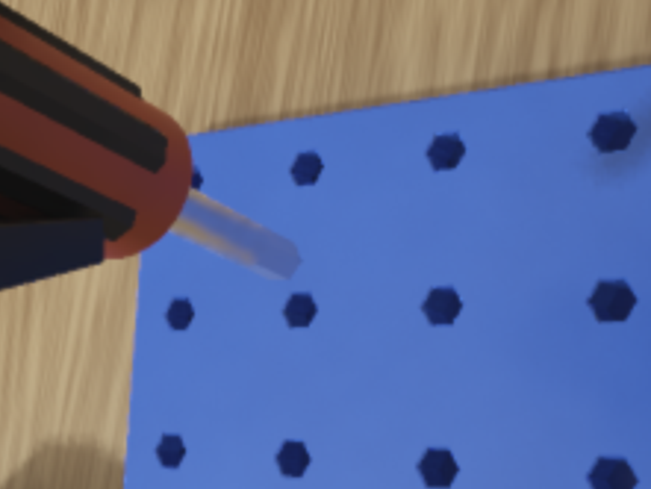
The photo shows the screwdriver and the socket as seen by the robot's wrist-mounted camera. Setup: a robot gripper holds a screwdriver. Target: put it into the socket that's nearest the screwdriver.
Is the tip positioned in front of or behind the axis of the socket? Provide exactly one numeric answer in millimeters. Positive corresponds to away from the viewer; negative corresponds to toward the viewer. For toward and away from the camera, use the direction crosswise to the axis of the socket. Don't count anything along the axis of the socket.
4
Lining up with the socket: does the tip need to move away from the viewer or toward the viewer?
toward
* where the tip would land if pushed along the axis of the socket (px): (416, 304)
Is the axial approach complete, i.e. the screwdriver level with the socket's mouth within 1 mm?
no
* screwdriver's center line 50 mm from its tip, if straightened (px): (50, 186)
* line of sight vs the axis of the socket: 27.8°
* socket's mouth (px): (441, 305)
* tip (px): (283, 261)
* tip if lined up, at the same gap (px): (310, 262)
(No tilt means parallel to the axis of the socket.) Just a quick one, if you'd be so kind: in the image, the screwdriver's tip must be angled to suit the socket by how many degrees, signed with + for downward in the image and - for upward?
-4.9°
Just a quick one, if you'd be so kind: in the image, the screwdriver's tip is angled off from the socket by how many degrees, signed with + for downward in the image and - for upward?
+4.9°
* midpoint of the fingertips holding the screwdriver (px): (35, 95)
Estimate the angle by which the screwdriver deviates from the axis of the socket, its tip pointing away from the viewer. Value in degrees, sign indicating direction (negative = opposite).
2.6
